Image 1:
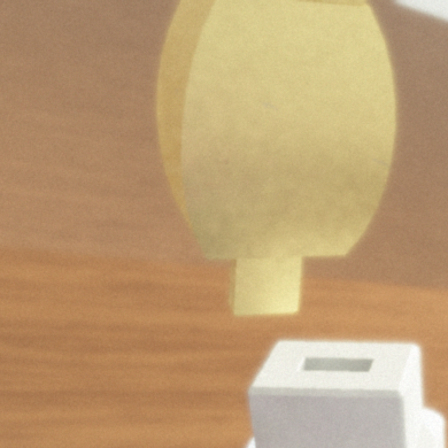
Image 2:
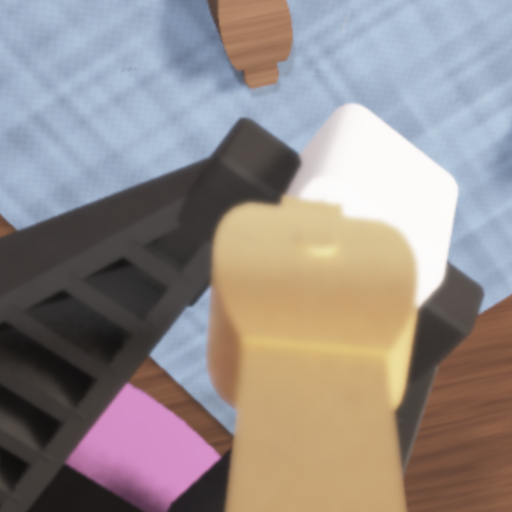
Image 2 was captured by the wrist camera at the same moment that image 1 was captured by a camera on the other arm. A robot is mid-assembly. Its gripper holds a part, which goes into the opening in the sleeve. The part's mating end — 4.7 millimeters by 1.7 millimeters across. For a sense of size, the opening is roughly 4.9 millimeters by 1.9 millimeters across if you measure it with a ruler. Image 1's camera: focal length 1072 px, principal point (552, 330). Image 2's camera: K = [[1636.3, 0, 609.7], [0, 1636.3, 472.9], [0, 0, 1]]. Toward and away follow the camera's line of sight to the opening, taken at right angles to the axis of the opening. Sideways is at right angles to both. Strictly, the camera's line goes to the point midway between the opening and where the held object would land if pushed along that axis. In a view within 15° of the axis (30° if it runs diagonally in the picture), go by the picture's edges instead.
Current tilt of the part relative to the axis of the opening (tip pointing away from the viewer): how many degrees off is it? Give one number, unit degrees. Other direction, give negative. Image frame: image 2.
-3
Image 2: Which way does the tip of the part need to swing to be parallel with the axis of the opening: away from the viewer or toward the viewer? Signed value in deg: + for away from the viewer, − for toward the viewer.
+3
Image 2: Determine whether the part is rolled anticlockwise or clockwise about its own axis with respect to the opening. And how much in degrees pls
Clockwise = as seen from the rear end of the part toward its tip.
30° anticlockwise
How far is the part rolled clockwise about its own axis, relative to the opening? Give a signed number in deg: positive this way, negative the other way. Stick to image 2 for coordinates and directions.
-30
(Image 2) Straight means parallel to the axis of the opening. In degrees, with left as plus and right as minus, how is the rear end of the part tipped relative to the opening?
-9°
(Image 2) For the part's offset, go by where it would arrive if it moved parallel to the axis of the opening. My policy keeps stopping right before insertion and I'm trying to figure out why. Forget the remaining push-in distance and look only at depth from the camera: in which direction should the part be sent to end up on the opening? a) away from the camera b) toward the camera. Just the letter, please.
a
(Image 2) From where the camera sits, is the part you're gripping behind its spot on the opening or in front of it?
In front
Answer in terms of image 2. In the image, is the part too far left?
Yes
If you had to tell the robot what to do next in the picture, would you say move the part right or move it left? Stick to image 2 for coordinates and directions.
I'd say move it right.
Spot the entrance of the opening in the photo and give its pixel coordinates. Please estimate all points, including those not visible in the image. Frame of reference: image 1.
(336, 364)
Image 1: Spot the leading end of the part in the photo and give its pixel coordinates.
(263, 309)
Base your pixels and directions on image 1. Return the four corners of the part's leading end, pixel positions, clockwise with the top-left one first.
(228, 305), (291, 302), (297, 312), (233, 316)
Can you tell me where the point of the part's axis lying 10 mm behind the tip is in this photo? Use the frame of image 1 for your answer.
(271, 181)
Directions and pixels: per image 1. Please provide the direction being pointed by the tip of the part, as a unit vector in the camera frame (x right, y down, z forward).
[-0.18, 0.89, 0.43]
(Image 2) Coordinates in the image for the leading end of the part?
(312, 208)
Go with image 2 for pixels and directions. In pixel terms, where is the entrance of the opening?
(340, 298)
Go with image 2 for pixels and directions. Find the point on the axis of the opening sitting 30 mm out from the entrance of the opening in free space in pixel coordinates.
(281, 504)
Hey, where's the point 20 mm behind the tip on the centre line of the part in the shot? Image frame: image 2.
(312, 354)
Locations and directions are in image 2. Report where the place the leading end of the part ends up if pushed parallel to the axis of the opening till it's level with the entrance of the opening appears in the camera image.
(315, 200)
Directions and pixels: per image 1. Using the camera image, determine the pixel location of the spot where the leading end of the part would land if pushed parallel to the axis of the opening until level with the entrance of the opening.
(265, 327)
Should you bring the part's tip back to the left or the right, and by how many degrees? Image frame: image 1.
The right, 9°
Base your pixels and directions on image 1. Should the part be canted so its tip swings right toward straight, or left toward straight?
Right
